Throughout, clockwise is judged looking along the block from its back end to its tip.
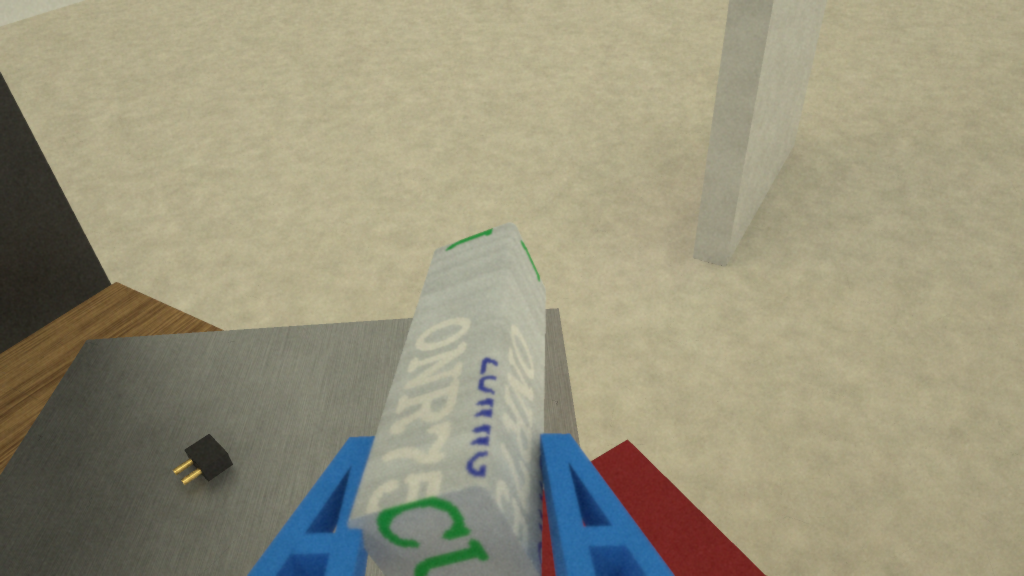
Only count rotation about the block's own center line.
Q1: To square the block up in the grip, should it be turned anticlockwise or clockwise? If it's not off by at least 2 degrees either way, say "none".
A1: Clockwise
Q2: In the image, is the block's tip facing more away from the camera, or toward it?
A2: Away
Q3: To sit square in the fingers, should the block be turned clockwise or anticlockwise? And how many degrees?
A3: Clockwise, 25 degrees
